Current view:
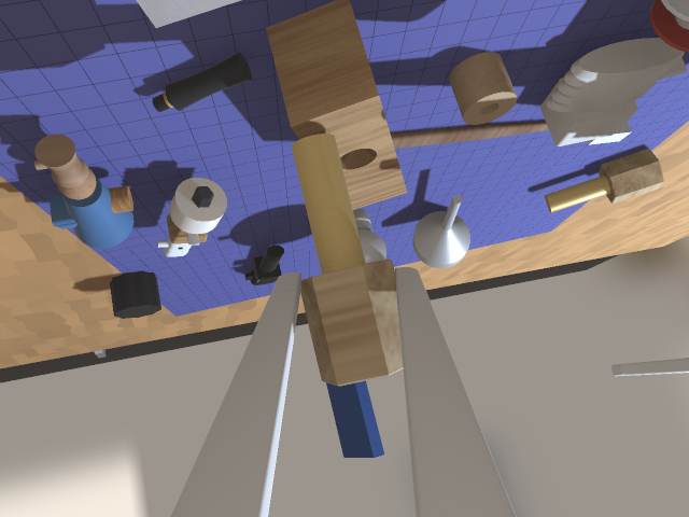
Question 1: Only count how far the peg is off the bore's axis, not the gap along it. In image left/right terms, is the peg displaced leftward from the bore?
Yes
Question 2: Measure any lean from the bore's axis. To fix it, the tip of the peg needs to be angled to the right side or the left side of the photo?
It needs to be angled to the left side.
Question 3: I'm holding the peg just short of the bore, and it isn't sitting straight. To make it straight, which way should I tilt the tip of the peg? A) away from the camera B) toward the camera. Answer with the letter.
A
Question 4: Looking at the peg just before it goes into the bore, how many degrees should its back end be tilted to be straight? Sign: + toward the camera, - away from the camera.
+13°
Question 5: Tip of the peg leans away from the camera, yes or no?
No
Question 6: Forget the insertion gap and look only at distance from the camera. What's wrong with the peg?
Too close to the camera.
